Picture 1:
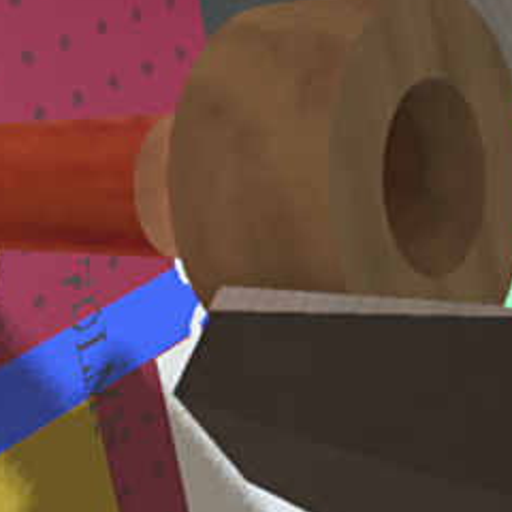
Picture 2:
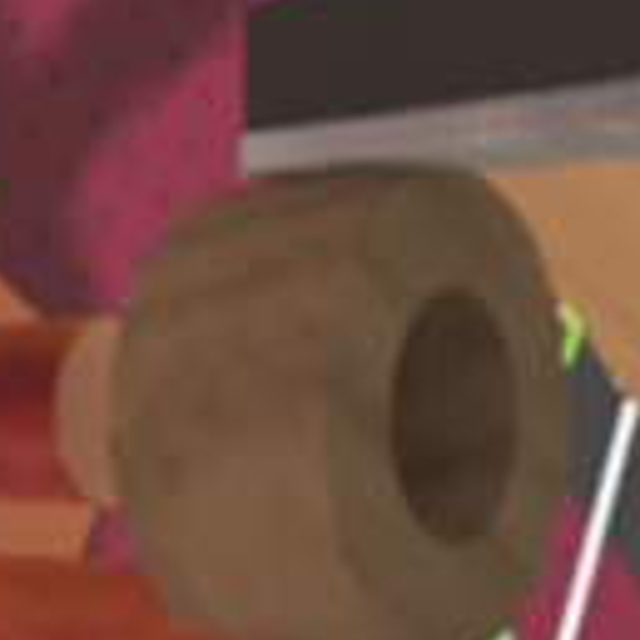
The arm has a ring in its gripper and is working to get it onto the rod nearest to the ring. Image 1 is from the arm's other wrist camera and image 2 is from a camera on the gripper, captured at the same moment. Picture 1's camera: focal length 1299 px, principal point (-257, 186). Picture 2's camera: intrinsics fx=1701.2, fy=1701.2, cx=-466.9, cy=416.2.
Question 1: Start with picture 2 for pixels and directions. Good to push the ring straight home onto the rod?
Yes. It's lined up and straight, so slide it straight on.
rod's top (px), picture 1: (181, 185)
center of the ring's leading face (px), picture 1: (275, 179)
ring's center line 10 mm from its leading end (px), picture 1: (401, 178)
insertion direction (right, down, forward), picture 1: [-0.58, 0.00, 0.82]
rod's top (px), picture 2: (116, 411)
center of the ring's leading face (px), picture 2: (243, 416)
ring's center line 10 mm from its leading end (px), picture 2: (409, 416)
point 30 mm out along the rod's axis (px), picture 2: (631, 410)
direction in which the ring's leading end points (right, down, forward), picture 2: [-0.59, 0.00, 0.81]
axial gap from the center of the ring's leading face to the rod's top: 0.0087 m
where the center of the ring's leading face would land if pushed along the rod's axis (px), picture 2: (119, 416)
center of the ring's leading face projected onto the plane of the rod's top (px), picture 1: (180, 180)
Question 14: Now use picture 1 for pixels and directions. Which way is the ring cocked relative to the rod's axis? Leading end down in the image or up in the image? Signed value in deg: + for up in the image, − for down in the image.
0
